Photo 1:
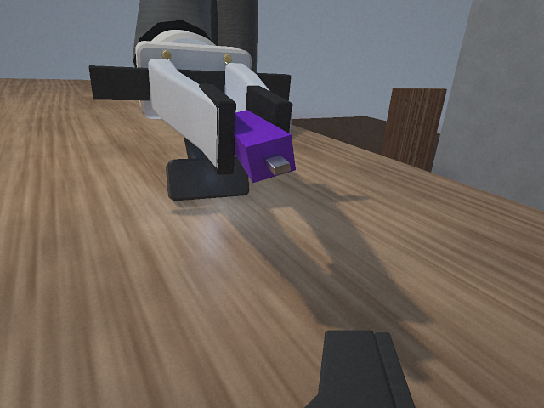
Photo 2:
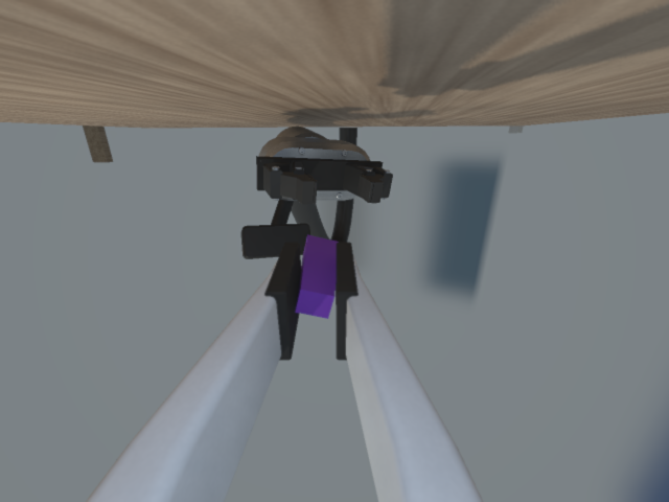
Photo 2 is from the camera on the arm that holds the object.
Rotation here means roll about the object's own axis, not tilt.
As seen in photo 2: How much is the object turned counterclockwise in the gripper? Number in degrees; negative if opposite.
-13.9
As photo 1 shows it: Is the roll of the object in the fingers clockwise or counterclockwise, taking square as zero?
Counterclockwise
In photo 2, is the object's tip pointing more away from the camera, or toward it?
Away
